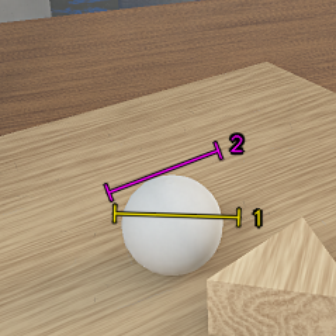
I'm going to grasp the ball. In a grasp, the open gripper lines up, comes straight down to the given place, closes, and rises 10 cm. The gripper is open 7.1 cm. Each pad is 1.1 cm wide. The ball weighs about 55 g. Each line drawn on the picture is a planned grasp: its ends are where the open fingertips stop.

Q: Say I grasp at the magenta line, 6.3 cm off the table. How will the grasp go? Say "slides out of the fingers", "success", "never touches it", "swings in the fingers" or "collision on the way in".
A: never touches it
